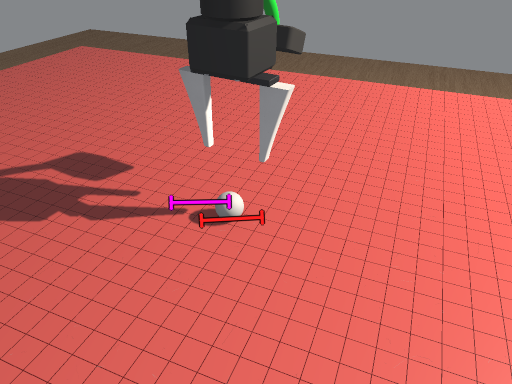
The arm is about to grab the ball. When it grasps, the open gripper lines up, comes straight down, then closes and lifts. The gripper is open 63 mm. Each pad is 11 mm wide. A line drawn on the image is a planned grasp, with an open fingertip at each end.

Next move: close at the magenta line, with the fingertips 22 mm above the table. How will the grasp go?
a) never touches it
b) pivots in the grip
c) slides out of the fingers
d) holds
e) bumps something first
e
